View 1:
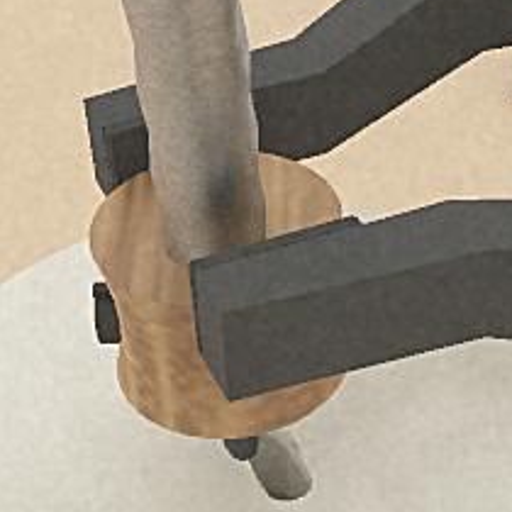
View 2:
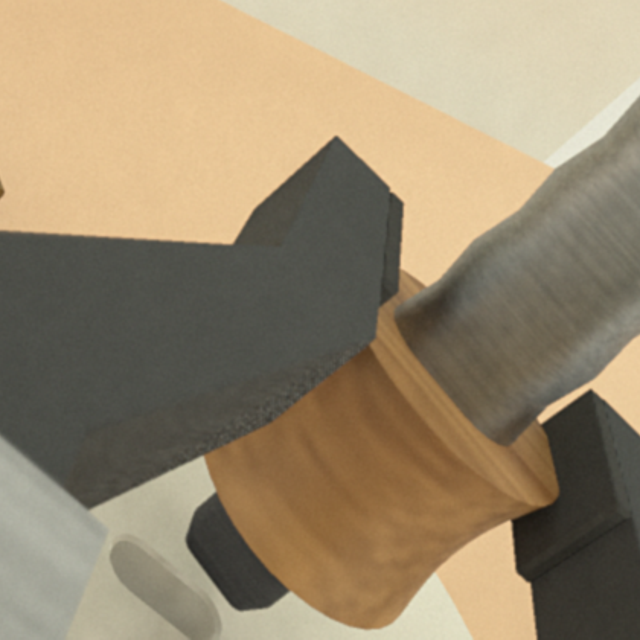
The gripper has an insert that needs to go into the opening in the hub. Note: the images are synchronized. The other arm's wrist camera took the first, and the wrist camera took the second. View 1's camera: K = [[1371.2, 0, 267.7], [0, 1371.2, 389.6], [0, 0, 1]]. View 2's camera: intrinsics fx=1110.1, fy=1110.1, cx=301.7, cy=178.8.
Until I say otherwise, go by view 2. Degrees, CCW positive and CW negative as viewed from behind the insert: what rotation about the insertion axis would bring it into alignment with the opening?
23°
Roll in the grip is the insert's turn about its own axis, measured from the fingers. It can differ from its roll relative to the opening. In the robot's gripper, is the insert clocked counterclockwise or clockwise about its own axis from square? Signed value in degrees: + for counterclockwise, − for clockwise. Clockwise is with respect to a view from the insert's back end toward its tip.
-23
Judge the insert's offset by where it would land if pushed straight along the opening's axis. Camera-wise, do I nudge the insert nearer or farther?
nearer
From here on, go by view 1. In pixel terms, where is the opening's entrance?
(276, 460)
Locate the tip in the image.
(243, 433)
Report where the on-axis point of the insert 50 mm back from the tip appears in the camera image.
(188, 25)
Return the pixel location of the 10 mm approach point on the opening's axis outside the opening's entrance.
(268, 395)
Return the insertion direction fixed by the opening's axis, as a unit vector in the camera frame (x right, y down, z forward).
[0.08, 0.72, 0.69]
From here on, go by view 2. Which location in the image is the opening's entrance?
(166, 589)
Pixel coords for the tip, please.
(216, 570)
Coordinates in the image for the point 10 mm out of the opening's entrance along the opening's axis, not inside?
(243, 524)
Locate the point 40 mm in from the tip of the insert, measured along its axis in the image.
(558, 286)
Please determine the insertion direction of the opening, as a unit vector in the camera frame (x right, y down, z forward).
[-0.69, 0.66, 0.30]
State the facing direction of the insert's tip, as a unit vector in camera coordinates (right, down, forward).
[-0.69, 0.66, 0.30]
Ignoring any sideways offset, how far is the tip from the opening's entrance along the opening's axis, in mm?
2.9 mm
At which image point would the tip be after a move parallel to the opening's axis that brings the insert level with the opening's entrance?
(194, 589)
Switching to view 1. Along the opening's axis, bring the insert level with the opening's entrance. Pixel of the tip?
(246, 451)
